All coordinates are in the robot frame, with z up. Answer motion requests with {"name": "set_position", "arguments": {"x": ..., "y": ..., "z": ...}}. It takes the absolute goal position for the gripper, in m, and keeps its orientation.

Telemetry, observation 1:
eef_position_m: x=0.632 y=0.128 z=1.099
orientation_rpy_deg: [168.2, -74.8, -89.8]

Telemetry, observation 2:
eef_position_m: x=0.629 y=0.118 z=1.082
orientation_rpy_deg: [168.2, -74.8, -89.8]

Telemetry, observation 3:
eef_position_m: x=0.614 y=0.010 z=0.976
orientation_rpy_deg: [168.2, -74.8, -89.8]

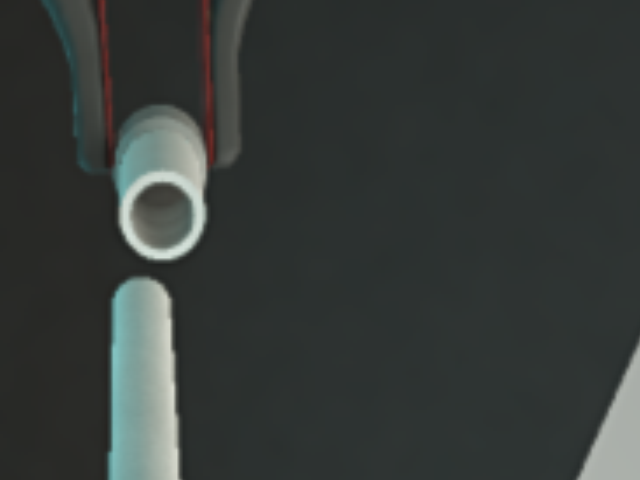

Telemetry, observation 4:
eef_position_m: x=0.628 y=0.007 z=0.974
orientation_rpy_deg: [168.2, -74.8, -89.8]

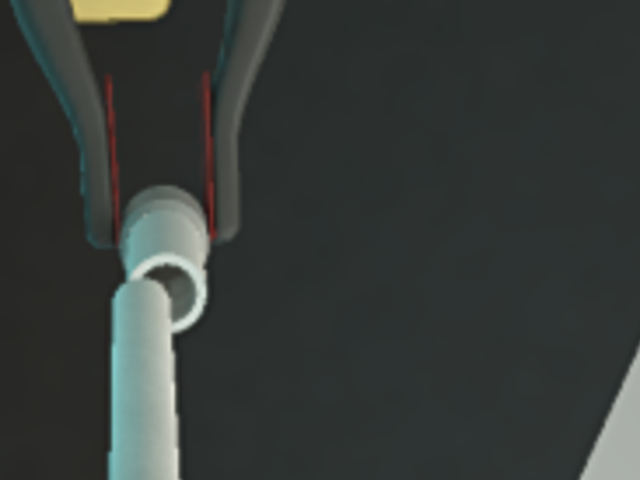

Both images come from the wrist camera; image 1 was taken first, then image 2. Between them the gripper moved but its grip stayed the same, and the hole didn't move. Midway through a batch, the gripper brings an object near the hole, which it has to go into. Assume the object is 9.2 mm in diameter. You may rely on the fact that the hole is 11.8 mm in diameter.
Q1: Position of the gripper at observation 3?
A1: x=0.614 y=0.010 z=0.976
